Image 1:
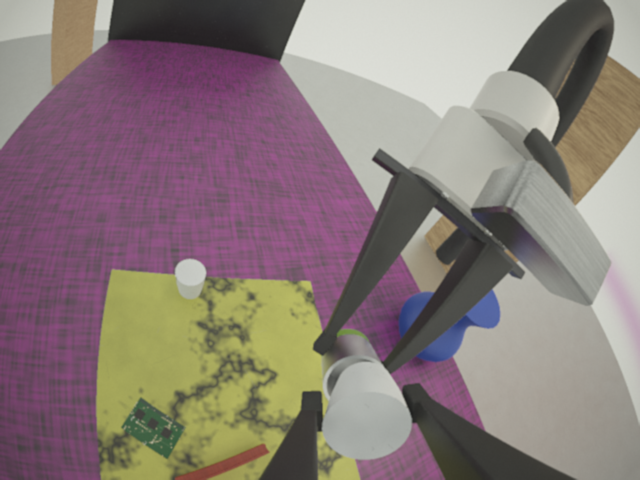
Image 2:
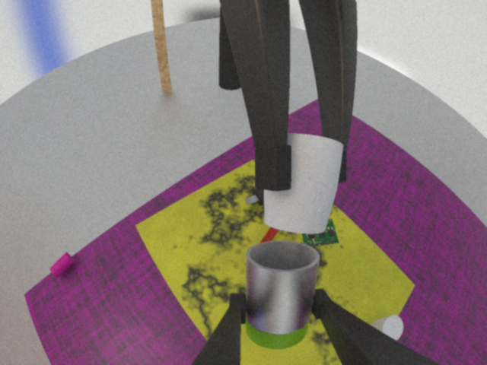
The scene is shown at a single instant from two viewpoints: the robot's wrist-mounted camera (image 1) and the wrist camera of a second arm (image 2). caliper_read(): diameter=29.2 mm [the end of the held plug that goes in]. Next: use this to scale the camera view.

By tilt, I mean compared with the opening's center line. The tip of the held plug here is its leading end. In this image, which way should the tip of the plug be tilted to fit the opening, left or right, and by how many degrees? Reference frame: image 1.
Left, 7 degrees

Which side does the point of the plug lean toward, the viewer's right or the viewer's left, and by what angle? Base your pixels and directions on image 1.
The viewer's right, 7°

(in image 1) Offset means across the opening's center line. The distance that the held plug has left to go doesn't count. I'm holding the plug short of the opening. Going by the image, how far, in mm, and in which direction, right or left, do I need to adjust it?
3.7 mm, left

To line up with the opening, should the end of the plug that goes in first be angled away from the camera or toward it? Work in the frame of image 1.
toward

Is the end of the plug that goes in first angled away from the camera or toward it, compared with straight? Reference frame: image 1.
away

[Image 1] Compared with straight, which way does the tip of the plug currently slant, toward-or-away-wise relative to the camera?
Away from the camera

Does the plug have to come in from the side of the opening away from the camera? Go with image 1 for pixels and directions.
No

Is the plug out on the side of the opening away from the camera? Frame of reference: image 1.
No
